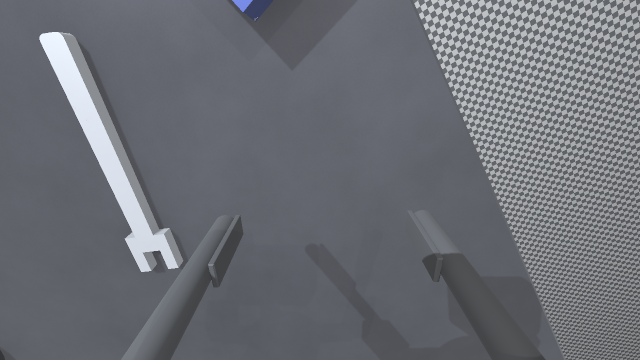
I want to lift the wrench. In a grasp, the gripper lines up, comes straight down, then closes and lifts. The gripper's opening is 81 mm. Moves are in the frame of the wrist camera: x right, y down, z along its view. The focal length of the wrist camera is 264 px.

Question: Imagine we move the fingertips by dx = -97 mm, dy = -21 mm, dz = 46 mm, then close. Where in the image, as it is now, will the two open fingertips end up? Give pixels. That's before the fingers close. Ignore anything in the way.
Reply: (118, 182) and (239, 178)

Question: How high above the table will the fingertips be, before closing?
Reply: 4 mm

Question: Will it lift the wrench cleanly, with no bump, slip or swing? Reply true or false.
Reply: false
